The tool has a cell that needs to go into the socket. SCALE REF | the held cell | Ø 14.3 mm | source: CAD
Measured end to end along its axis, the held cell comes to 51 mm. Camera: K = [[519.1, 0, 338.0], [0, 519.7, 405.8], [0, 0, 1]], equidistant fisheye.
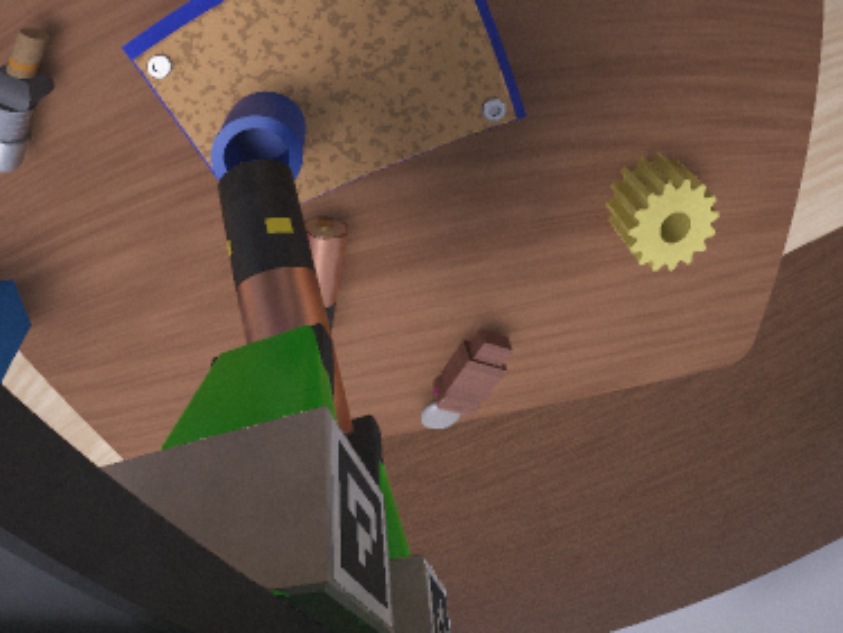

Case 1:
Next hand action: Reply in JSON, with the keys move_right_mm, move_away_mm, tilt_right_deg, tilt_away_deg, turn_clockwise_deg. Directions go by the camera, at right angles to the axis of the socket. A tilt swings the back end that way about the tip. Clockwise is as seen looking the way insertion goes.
{"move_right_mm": -1.0, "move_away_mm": 4.9, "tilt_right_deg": -22, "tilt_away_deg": -27, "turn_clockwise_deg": 0}
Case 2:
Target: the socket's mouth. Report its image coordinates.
x=256, y=158
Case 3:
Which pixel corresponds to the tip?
x=255, y=180
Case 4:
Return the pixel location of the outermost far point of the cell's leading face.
x=242, y=200
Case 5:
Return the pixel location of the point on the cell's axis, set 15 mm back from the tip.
x=269, y=248
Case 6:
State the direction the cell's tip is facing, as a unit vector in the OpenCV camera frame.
[-0.23, -0.97, 0.12]
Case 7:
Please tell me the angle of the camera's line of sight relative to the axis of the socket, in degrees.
24
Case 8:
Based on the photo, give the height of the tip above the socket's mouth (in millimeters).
20.9
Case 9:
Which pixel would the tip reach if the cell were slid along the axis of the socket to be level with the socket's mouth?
x=266, y=140
